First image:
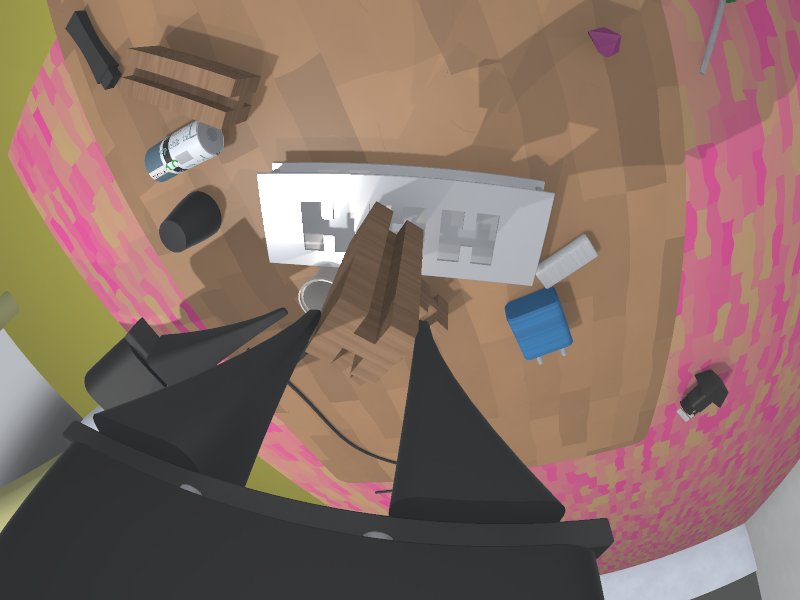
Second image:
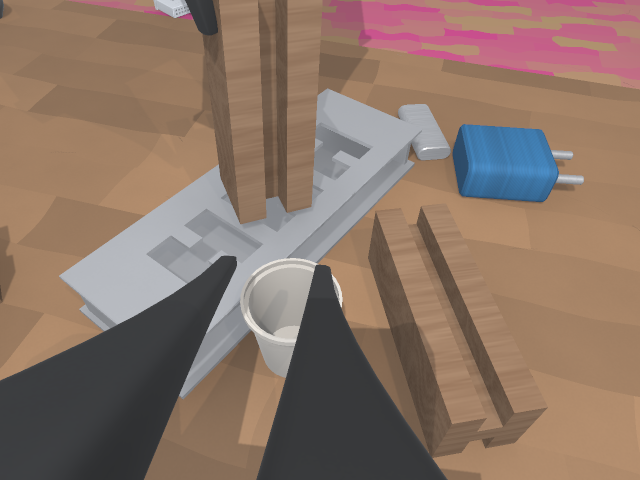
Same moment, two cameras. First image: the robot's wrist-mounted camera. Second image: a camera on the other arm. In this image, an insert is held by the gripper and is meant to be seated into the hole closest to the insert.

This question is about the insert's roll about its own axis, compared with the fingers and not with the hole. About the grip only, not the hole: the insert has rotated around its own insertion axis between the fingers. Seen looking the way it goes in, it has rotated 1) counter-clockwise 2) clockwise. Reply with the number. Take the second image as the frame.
2
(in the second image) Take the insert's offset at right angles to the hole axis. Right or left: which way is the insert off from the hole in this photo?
It's off to the left.
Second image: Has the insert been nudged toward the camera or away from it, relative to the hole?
Toward it
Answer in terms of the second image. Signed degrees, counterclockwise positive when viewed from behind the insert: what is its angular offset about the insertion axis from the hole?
-30
